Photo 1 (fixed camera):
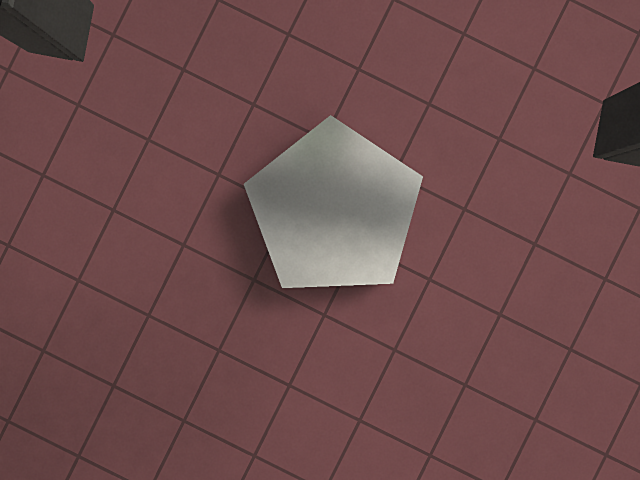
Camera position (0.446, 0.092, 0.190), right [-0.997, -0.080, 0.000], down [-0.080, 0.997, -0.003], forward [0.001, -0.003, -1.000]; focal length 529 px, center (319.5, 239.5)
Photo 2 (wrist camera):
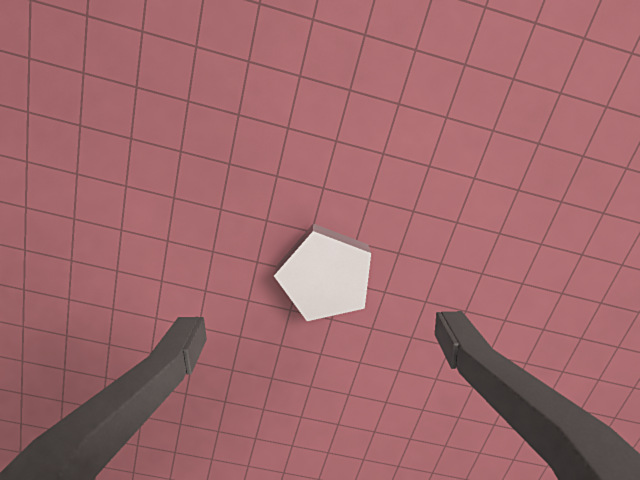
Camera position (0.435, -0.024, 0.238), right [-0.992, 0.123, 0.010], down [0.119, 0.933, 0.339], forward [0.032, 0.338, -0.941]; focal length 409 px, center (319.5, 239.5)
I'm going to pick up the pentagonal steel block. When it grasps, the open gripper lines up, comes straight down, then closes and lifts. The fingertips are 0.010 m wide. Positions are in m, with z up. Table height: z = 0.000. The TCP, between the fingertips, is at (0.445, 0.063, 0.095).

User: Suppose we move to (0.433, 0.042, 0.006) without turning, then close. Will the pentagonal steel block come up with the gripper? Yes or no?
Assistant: No

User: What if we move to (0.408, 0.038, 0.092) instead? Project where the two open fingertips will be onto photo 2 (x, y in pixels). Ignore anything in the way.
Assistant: (286, 256) and (524, 251)

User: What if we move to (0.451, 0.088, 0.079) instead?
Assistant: (213, 355) and (413, 351)

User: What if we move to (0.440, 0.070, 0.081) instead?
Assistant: (227, 322) and (436, 317)

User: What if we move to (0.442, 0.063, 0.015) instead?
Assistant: (244, 253) and (401, 249)
